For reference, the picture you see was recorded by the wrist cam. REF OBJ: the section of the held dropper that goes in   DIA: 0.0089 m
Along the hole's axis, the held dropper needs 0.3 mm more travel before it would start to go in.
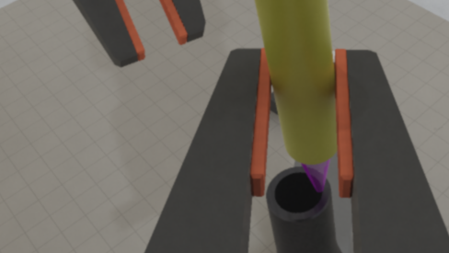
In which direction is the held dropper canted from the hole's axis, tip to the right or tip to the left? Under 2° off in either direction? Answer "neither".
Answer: neither
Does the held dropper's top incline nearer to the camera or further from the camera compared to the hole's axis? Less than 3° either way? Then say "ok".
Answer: nearer
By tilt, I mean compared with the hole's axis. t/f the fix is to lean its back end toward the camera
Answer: false
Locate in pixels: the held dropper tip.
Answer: (319, 188)
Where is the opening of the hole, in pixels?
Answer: (298, 192)
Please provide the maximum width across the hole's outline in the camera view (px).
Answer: 48 px
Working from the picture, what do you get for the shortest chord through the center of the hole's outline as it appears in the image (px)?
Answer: 40 px
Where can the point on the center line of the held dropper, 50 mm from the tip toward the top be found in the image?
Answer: (299, 52)
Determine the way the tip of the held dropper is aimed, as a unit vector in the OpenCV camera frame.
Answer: [0.09, 0.69, 0.72]
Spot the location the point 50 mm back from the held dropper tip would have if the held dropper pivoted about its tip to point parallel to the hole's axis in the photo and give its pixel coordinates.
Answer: (300, 24)
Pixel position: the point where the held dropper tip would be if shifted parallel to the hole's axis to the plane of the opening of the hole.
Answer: (319, 189)
